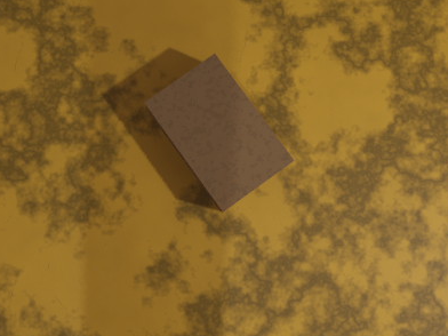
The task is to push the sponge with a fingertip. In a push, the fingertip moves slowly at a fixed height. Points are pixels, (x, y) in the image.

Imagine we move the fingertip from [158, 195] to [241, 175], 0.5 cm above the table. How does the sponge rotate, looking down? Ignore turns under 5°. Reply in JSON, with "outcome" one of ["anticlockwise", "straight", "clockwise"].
{"outcome": "anticlockwise"}
